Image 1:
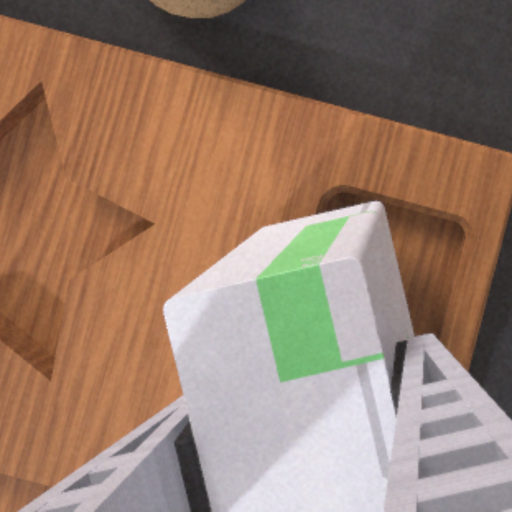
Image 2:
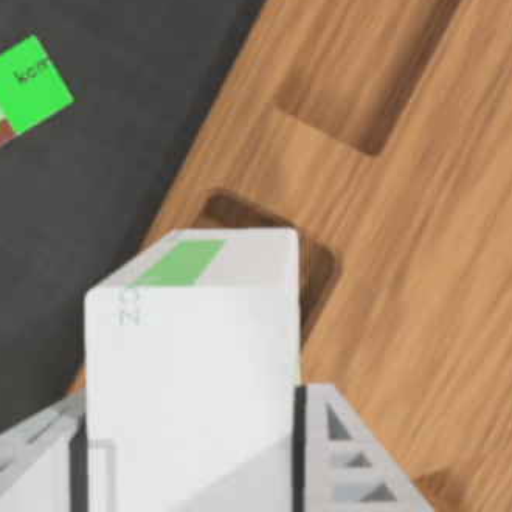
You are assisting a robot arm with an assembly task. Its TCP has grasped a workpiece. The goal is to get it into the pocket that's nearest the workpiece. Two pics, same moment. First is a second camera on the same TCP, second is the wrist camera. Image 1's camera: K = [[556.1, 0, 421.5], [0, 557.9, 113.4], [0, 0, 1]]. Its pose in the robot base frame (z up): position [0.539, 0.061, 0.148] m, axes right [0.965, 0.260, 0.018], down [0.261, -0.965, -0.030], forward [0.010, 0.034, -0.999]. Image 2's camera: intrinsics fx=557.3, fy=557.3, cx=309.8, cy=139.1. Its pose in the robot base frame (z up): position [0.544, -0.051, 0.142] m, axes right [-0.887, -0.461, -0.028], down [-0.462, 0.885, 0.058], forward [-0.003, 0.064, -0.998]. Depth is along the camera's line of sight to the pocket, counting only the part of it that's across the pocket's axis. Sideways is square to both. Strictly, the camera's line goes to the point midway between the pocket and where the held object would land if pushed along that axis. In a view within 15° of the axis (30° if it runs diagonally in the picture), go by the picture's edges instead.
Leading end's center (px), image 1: (346, 330)
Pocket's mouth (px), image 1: (367, 331)
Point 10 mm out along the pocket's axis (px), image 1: (364, 347)
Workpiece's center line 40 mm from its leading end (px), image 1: (314, 426)
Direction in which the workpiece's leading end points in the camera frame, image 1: [0.00, -0.02, 1.00]
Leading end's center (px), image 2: (234, 348)
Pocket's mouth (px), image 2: (218, 334)
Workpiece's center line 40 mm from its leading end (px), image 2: (201, 441)
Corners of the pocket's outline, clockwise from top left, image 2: (210, 189), (342, 257), (225, 475), (97, 409)
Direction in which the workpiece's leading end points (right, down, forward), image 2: [0.00, -0.02, 1.00]
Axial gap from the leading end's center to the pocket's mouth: 2.7 mm
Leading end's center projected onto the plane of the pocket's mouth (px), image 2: (235, 343)
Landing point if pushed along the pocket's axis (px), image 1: (348, 326)

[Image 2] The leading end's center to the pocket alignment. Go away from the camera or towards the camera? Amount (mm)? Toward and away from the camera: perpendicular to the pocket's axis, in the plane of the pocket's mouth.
Towards, 0.4 mm

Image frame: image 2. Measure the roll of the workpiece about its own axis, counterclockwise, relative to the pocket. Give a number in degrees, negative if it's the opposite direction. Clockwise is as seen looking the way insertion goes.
28

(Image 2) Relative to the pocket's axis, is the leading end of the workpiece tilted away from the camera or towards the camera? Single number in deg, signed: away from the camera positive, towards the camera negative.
3

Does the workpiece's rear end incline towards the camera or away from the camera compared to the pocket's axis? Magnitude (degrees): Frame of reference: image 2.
Towards, 3 degrees

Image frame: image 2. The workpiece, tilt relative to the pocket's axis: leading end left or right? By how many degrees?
Left, 1 degree

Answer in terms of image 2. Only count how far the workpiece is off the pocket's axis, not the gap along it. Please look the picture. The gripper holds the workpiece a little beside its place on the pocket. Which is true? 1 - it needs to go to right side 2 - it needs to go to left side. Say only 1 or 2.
2

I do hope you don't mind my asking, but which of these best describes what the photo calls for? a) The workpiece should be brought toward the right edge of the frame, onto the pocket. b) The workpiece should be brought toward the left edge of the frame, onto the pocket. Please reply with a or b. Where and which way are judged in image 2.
b
